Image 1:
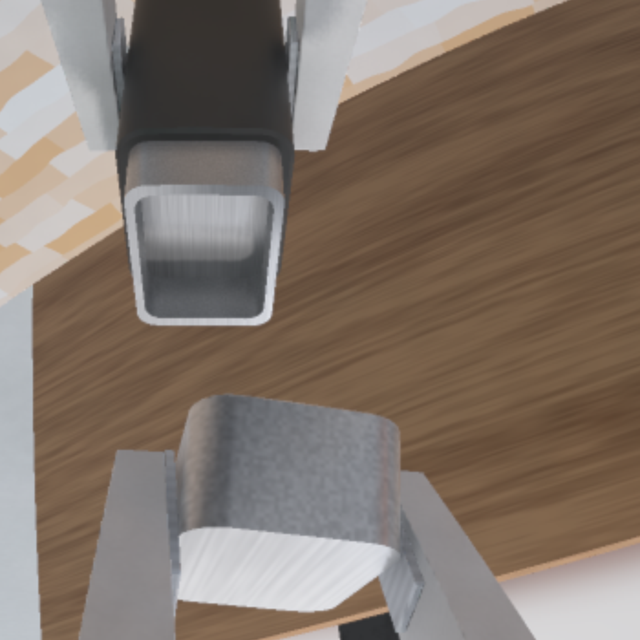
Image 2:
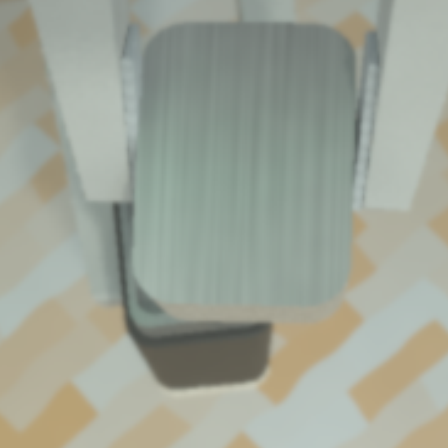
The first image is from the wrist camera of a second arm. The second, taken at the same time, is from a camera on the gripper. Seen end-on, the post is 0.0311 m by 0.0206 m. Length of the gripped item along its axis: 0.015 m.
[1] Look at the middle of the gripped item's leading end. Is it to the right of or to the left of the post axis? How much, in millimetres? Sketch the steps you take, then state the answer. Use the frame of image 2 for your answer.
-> Leading end at [252, 190], post at [188, 225]
Gap along the axis ≈ 29.3 mm
Pushed straight on, it lands at [251, 247]
Its miss has a component of 60.1 px right
Scale that way ≈ 6.57 px/mm
Offset = 60.1 / 6.57 = 9.1 mm
=> 9.1 mm right
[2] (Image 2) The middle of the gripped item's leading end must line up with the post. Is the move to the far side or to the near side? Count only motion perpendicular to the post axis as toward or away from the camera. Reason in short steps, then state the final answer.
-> Image 2: leading end at [252, 190], post at [188, 225]
Image 1: leading end at [273, 462], post at [204, 262]
Let g be the gap along the axis, d the offset away from image 2's camera, and s the offset to the right in image 2
s ≈ 9.2 mm
In image 2 it looks 3.2 mm out along the axis: 0.28 g + 0.95 d - 0.09 s = 3.2
In image 1 it looks 25.4 mm out along the axis: 0.77 g - 0.64 d = 25.4
Solving: g = 29.3 mm, d = -4.4 mm
=> far side
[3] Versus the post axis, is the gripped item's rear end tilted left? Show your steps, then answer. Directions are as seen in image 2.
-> Leading end at [252, 190]
10 mm back along its center line: [247, 170]
If it were straight, that would be at [252, 165]
The difference has a component of 5.3 px left
At about 8.52 px/mm, that's 5.3 / 8.52 = 0.6 mm
Its rear end leans asin(0.6 / 10) = 3° that way, so its leading end points right
=> yes
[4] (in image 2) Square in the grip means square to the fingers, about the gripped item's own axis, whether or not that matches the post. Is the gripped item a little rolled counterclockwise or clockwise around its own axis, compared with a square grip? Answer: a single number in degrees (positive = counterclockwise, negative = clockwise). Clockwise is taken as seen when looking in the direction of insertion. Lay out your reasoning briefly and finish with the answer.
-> Across its leading end, its midline runs from [155, 189] to [349, 193]
Square in the fingers, that would run from [155, 189] to [349, 193]
So it's rolled about 0°
=> 0
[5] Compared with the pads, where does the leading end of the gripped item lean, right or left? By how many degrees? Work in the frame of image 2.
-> 3° right
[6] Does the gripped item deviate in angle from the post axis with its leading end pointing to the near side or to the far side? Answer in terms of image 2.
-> far side
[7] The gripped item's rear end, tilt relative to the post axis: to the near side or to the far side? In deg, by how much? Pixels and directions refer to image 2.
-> 3° to the near side
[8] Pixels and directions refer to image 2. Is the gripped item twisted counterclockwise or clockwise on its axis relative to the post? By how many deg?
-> 8° clockwise
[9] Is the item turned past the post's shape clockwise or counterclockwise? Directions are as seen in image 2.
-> clockwise
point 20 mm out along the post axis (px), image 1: [202, 381]
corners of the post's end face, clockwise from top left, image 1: [122, 185], [286, 186], [270, 325], [138, 325]
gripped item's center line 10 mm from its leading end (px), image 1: [269, 535]
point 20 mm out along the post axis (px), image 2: [181, 186]
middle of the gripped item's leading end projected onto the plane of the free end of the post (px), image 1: [267, 283]
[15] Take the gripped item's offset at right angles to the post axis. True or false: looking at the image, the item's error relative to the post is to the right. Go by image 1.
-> True
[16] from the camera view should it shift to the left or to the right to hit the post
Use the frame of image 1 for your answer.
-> to the left
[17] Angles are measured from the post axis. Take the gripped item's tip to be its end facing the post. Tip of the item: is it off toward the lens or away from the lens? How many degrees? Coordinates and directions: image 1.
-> Toward the lens, 3°
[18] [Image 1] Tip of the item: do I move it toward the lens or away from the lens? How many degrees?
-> Away from the lens, 3°
